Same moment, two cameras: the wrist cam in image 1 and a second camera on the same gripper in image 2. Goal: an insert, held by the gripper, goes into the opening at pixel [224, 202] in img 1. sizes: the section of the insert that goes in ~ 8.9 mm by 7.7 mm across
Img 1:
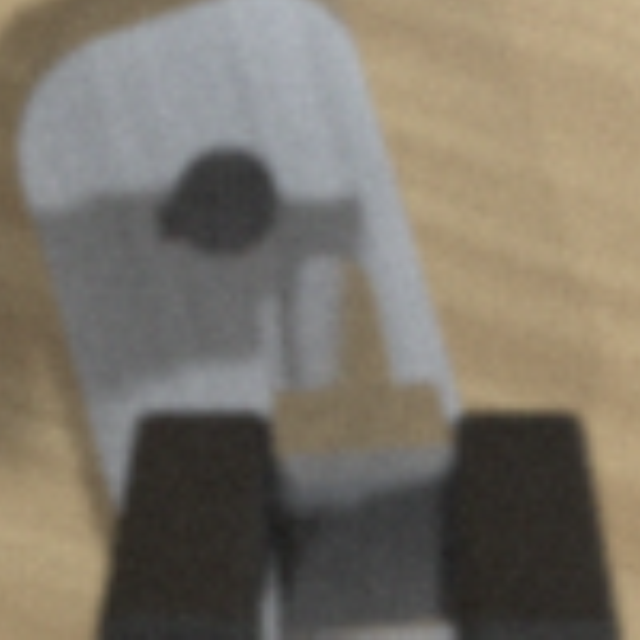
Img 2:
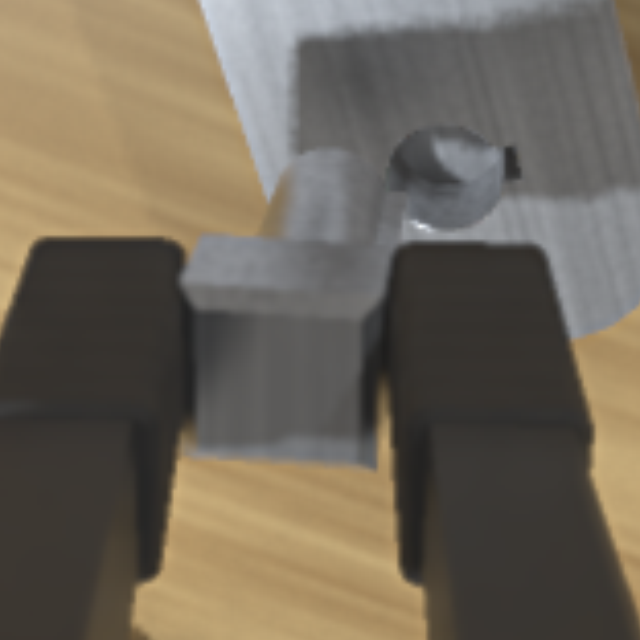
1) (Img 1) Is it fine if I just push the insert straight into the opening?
Not yet. Swing the insert's tail end 2.6° nearer to the camera, pivoting on its tip. Roll it 17.3° anticlockwise, as seen from its tail end. Shift the insert 6.8 mm to the left and 3.8 mm nearer to the camera. Then push it straight in.
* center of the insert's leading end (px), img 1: [326, 309]
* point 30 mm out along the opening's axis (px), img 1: [238, 425]
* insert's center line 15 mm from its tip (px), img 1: [348, 440]
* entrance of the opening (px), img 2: [445, 179]
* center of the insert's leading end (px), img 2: [331, 201]
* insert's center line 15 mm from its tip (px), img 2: [302, 300]
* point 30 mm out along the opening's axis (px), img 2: [423, 396]
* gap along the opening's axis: 10.9 mm
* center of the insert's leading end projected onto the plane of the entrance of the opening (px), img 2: [346, 137]
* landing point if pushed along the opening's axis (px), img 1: [315, 236]

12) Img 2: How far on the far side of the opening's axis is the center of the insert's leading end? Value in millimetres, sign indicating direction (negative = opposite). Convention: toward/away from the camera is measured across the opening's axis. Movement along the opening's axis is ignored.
-2.0

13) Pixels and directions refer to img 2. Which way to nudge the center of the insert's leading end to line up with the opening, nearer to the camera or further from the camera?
further
